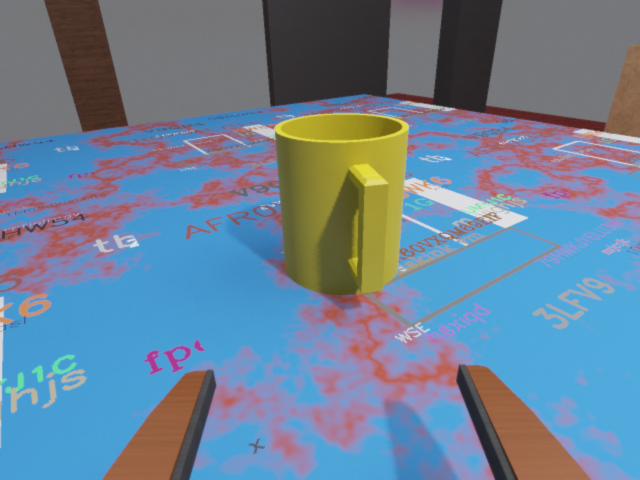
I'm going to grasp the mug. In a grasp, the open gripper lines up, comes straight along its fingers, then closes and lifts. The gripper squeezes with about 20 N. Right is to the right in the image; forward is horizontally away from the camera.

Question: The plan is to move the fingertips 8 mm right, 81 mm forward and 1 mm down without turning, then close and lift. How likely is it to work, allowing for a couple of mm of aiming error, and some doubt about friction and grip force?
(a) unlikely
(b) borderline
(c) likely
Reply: b

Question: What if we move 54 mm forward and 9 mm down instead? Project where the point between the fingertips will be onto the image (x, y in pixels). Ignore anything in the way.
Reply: (331, 302)

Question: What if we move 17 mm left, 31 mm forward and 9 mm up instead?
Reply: (290, 300)

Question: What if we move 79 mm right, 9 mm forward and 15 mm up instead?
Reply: (561, 320)

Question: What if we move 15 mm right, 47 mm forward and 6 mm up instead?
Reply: (366, 282)
